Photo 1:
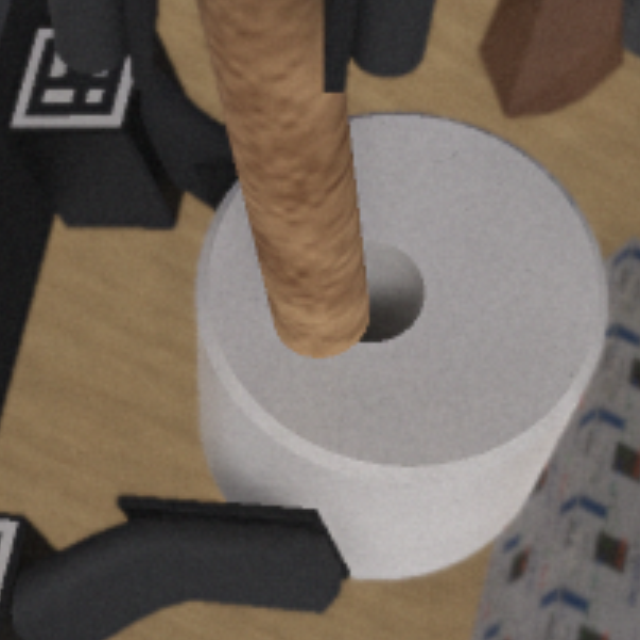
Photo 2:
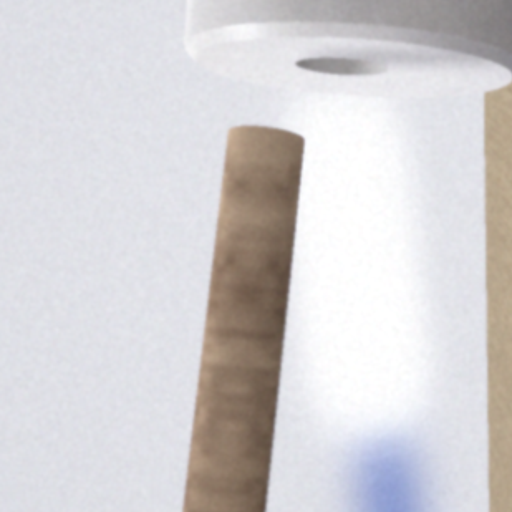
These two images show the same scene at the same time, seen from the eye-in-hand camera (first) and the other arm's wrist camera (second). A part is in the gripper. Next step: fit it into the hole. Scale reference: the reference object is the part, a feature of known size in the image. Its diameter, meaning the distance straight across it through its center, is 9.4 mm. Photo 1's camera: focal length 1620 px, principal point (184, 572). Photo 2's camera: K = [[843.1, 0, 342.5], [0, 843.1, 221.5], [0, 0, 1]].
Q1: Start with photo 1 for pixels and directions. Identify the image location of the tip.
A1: (321, 313)
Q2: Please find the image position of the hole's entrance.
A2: (368, 291)
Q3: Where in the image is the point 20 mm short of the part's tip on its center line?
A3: (302, 207)
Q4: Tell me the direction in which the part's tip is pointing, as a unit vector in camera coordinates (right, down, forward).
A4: [0.16, 0.30, 0.94]
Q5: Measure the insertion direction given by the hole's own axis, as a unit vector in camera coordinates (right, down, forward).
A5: [0.02, 0.31, 0.95]
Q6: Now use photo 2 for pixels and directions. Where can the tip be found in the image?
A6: (267, 135)
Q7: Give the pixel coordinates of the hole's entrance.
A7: (341, 67)
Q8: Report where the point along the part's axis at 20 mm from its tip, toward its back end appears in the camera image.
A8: (248, 302)
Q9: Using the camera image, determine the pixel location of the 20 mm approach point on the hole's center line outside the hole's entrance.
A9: (331, 227)
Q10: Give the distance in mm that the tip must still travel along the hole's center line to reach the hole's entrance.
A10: 9.5 mm
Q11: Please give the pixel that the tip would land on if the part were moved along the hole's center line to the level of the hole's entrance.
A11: (272, 56)
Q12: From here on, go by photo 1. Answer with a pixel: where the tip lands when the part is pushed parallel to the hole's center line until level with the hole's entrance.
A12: (315, 356)
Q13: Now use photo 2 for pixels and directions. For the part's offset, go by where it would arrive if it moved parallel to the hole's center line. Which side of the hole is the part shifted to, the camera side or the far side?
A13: The camera side, 3.5 mm.
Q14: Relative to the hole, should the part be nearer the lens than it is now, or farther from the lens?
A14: Farther
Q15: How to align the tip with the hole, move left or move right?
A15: Right
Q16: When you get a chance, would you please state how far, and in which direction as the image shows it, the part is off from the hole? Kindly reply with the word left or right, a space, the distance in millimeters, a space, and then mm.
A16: left 8.5 mm
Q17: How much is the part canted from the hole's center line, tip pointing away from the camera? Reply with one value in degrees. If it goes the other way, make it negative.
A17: 8
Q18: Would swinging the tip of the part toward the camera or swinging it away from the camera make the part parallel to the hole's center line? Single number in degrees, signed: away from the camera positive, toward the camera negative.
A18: -8
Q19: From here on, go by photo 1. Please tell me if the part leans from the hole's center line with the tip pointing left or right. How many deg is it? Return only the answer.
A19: 8° right
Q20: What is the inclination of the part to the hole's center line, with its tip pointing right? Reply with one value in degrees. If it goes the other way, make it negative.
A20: 8
